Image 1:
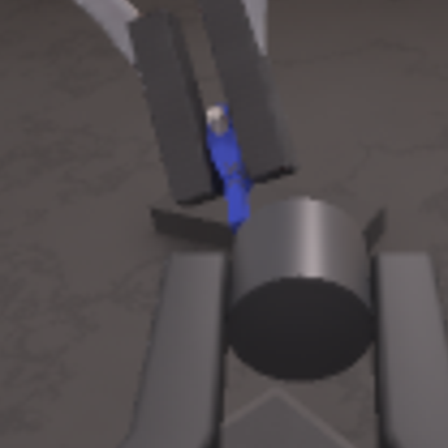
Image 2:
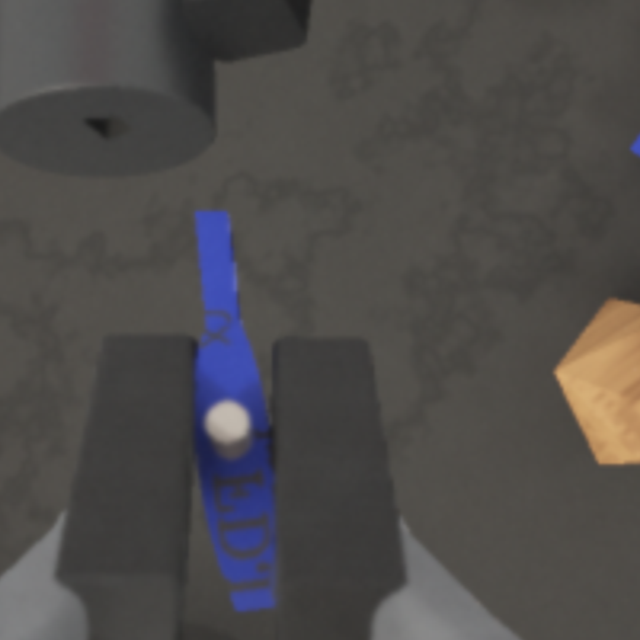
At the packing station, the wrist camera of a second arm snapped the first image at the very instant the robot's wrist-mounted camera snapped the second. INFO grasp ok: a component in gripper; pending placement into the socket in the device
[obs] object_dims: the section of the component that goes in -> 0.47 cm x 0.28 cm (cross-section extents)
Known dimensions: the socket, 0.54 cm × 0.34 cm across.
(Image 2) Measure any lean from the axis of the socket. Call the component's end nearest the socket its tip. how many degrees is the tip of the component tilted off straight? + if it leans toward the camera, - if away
-8°
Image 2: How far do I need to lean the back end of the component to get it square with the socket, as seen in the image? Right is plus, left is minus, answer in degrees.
-4°
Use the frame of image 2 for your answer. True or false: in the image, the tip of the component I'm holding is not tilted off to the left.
False
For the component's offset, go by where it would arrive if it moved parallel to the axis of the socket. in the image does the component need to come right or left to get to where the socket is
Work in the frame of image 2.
left
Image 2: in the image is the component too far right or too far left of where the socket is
too far right
